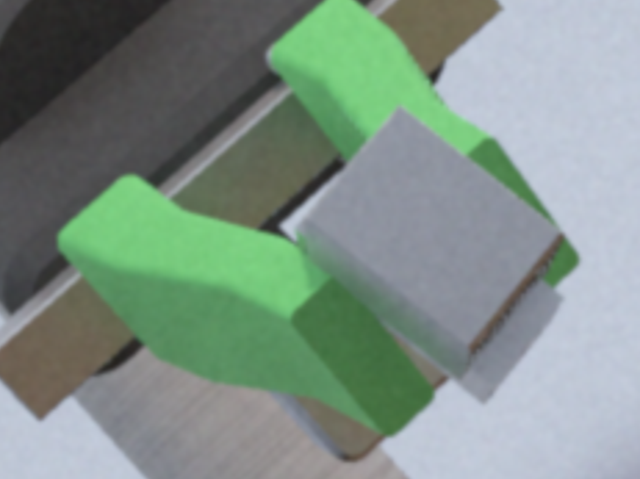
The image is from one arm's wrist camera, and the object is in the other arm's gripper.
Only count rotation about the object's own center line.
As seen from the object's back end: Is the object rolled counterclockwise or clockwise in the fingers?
Clockwise

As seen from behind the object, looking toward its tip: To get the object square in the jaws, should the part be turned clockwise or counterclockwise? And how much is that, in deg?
8 deg counterclockwise

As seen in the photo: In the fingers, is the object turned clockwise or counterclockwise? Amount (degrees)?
8 deg counterclockwise

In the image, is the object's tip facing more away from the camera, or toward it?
Toward
